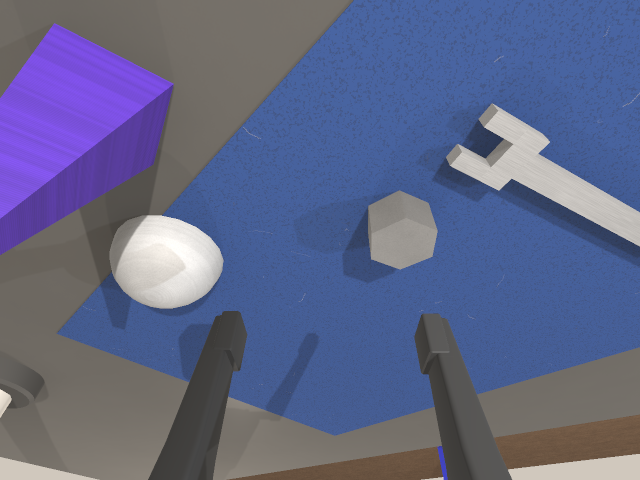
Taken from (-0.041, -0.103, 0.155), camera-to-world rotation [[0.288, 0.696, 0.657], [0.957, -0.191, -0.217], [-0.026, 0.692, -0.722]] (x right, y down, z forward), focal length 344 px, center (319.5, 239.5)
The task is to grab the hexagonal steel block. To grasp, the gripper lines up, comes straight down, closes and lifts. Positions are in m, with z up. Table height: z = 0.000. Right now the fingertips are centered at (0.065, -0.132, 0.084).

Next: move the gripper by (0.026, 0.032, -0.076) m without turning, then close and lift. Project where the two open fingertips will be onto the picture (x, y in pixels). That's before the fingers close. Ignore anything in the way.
(341, 223) and (456, 224)

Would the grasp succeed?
Yes.
